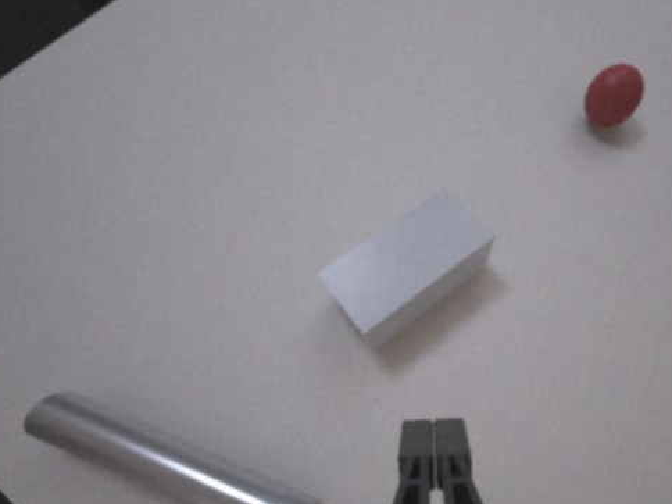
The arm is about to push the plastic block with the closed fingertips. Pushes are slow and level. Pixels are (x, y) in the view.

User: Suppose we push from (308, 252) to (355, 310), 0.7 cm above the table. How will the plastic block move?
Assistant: It slides, and turns counterclockwise by about 30° (seen from above).
